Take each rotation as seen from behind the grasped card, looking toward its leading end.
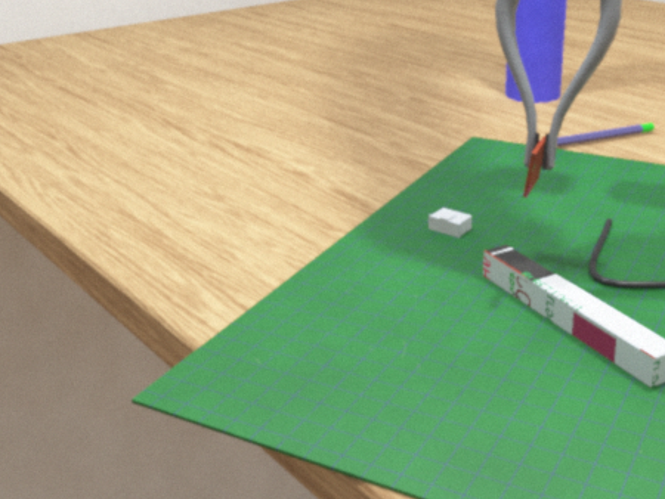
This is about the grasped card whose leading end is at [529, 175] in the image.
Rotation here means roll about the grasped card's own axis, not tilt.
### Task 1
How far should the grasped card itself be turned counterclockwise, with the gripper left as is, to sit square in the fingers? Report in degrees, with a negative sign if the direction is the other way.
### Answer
-8.1
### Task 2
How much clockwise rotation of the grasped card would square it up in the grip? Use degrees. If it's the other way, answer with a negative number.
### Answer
+8.1
